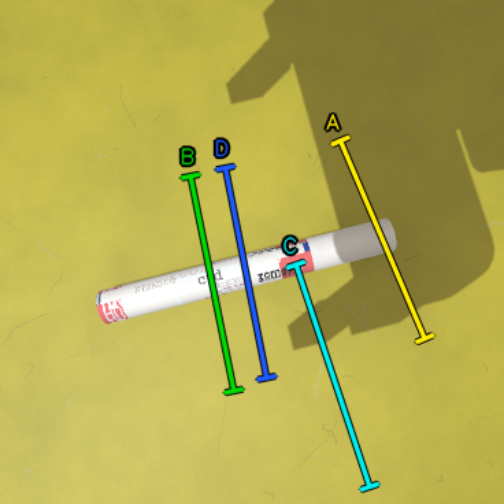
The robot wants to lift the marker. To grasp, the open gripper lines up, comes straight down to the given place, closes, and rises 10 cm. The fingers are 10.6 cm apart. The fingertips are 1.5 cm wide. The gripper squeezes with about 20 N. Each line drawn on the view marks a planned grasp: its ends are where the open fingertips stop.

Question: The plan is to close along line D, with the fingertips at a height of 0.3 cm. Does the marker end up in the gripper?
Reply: Yes.
